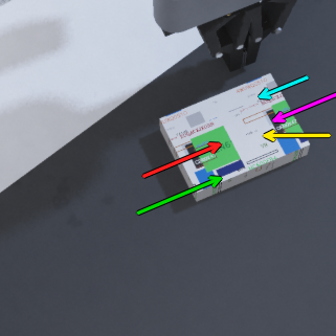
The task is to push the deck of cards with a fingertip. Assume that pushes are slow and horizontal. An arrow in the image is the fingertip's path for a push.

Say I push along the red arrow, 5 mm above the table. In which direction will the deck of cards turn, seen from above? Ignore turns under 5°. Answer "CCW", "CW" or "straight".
straight
